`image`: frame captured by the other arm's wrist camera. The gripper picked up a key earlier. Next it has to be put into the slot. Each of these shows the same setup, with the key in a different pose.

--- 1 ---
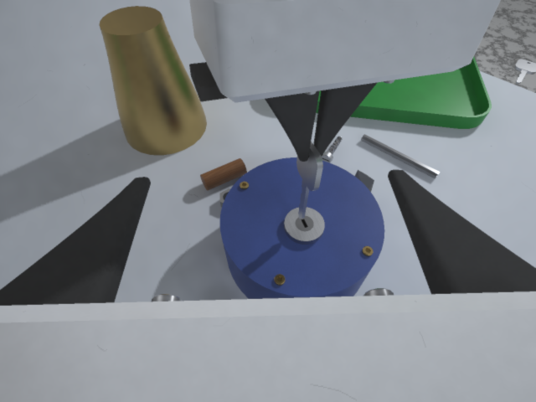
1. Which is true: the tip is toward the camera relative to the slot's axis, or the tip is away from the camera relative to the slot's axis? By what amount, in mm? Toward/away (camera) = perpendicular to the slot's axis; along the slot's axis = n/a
1 mm toward

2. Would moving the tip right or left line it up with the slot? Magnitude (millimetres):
3 mm right

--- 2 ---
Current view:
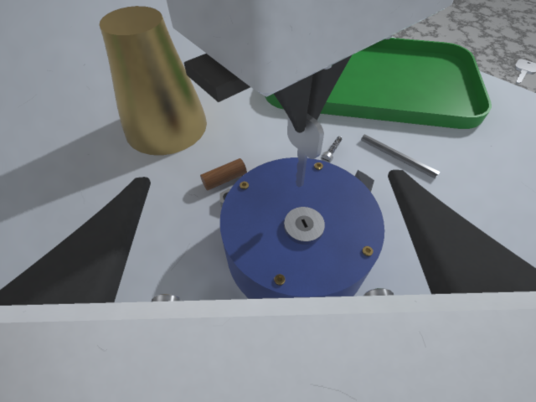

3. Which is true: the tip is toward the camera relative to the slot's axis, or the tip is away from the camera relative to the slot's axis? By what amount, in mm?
17 mm away

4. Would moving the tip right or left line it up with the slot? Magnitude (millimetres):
7 mm right

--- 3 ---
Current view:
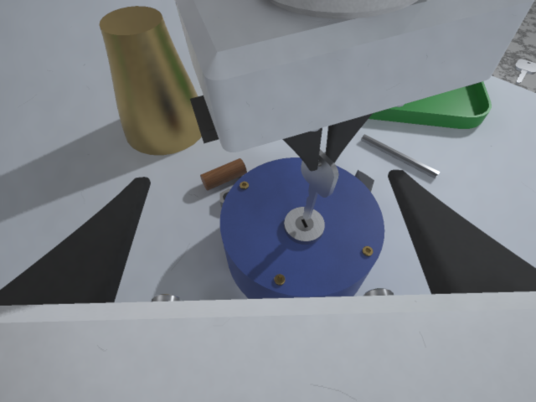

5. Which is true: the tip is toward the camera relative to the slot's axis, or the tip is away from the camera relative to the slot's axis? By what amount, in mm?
0 mm

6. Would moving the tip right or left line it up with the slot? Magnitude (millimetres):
0 mm

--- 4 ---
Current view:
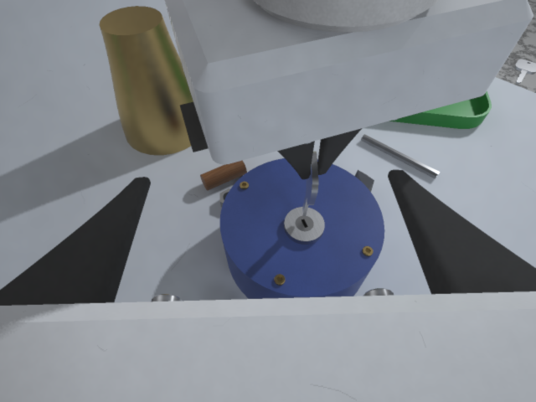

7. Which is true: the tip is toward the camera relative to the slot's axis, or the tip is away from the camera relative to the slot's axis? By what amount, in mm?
4 mm away

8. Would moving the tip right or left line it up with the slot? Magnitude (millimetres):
2 mm right
